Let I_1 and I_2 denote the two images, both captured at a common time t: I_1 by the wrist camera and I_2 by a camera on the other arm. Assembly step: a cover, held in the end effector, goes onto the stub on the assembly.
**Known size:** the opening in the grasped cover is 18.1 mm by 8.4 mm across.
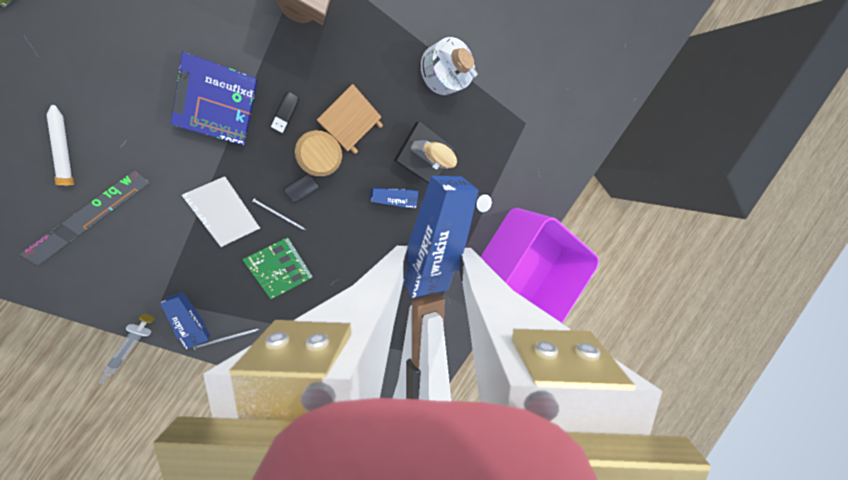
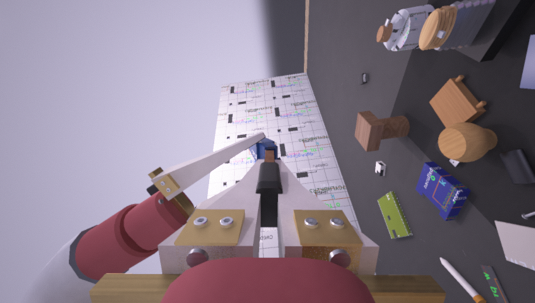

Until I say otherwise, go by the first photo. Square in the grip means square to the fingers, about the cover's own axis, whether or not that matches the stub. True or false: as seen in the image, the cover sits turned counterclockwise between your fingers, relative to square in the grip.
True
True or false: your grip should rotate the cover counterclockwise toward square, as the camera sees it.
False
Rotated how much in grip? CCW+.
+30°
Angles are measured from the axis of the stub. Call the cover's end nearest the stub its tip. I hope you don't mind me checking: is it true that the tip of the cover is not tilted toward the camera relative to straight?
Yes
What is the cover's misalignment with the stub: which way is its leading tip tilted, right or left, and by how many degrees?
Left, 11 degrees
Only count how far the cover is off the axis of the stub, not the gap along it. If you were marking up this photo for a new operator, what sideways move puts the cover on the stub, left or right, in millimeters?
Right, 2 mm
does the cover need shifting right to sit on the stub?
yes
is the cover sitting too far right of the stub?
no
